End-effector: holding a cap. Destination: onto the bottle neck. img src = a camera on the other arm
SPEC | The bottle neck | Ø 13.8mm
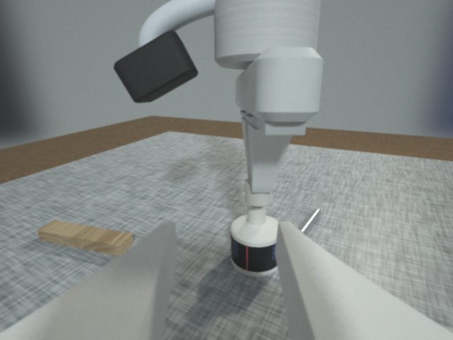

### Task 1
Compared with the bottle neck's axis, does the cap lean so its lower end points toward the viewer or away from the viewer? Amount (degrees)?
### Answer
toward, 2°
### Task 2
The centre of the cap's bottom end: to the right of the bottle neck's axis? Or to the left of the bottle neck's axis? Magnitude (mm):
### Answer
right, 1.5 mm
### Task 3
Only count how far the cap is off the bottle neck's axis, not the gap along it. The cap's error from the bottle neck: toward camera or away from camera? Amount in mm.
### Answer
Toward camera, 10.4 mm.
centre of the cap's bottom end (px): [258, 200]
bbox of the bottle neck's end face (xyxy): [247, 200, 265, 208]
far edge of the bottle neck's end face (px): [256, 200]
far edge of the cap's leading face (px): [258, 195]
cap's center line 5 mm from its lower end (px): [258, 194]
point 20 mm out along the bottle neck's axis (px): [257, 179]
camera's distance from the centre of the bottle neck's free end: 20.1 cm
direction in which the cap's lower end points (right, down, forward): [0.08, 0.95, 0.31]
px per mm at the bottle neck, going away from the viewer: 0.6
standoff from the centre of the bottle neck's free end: 8.3 mm
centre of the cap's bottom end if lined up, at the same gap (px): [256, 194]
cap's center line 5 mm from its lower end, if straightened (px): [258, 194]
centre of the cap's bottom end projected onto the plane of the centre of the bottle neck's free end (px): [258, 211]
